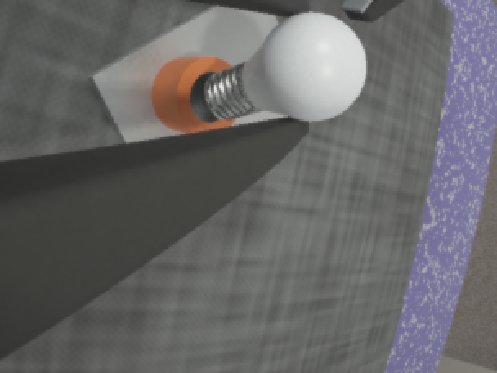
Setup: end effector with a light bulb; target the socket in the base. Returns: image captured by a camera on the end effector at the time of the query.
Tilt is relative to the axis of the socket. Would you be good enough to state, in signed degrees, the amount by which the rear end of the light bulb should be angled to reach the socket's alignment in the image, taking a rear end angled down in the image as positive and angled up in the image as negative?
+18°

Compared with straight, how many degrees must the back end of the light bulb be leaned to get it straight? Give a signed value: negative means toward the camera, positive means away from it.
-11°

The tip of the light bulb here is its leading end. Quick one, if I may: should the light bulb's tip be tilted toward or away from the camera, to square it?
Away

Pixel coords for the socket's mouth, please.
(211, 97)

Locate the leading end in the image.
(220, 97)

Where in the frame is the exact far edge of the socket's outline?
(230, 98)

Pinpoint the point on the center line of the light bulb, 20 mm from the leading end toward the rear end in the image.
(278, 78)

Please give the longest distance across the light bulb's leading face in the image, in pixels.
48

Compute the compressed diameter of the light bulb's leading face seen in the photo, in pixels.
31

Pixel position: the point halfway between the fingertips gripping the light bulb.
(302, 67)

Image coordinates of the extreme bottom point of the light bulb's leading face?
(224, 121)

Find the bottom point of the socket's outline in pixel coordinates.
(209, 122)

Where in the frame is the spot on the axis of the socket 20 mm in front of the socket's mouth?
(256, 100)

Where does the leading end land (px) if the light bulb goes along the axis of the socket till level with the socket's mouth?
(207, 96)

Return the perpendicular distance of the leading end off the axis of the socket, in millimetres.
1.2
